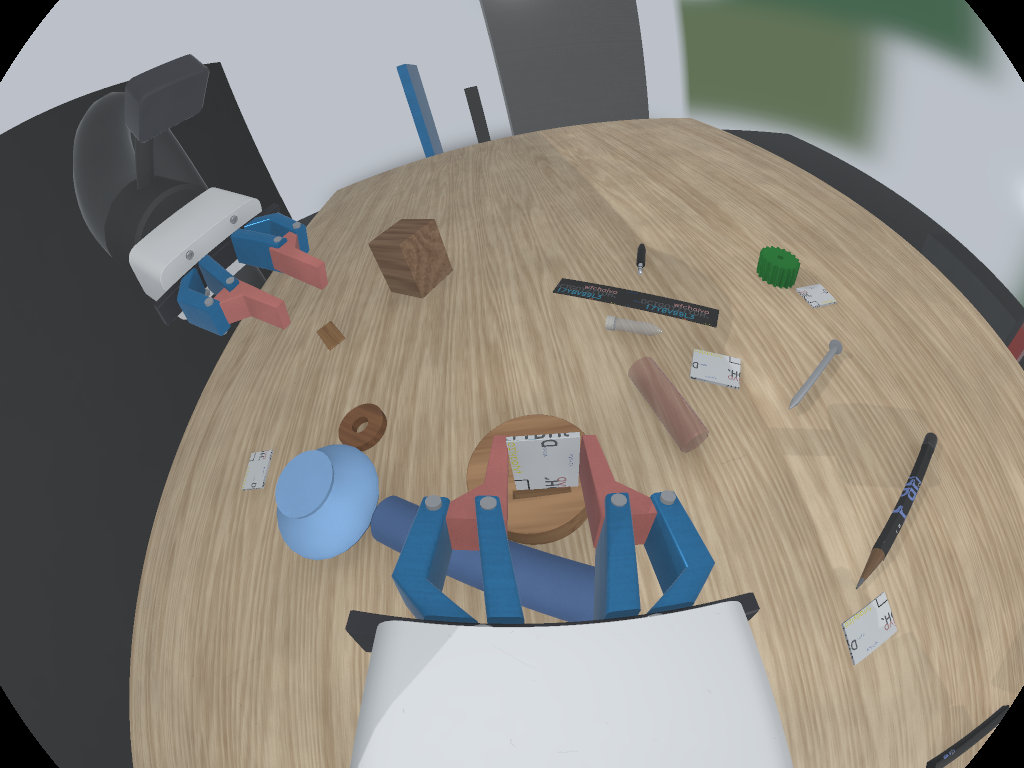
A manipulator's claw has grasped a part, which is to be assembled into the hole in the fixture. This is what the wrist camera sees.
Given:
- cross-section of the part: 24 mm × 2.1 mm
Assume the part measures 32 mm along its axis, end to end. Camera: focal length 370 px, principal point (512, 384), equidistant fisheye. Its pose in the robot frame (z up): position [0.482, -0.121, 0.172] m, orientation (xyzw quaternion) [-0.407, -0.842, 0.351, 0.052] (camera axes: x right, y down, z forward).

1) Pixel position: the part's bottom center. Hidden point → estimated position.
(547, 486)
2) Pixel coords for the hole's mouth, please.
(541, 491)
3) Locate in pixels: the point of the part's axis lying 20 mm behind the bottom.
(544, 457)
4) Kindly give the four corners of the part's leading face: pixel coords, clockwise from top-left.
(516, 485), (577, 481), (578, 486), (516, 490)
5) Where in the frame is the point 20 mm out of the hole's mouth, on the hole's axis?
(534, 471)
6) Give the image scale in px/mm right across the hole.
2.2
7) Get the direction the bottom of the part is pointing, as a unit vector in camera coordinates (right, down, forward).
[0.12, 0.72, 0.69]
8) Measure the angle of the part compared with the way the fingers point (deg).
76
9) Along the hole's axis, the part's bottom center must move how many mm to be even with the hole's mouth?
19.7 mm
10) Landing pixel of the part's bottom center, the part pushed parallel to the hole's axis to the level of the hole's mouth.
(552, 504)
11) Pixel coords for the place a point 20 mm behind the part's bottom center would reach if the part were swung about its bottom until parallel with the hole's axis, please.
(540, 463)
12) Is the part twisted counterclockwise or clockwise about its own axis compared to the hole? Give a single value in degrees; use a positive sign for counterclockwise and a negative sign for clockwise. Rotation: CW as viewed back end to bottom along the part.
-2
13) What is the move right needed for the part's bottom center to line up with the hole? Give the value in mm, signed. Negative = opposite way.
-2.9
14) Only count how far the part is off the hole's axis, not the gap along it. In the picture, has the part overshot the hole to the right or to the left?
It has overshot to the right.
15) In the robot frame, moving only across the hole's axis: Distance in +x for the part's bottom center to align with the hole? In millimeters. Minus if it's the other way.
-1.9
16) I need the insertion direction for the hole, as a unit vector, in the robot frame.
[0.00, 0.00, -1.00]
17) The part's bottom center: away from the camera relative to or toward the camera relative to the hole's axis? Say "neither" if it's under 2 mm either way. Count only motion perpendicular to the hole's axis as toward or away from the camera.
toward
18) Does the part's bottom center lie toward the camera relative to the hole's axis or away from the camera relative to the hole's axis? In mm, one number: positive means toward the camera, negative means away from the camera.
7.7
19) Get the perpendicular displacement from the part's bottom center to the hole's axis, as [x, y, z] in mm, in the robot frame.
[-1.9, -8.0, 0.0]
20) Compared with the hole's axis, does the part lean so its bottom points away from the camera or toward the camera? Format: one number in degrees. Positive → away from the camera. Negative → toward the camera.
-5
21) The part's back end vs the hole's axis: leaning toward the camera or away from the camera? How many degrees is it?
5° away
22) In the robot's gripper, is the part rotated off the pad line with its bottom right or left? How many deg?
7° right
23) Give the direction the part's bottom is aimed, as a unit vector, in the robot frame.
[0.13, 0.01, -0.99]
